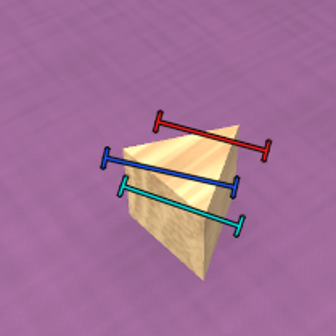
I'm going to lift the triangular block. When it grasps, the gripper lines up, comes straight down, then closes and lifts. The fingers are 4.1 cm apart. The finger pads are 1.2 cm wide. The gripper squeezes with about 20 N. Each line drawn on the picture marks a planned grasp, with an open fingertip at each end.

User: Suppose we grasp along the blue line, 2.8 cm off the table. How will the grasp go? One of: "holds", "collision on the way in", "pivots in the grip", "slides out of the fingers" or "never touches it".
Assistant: holds
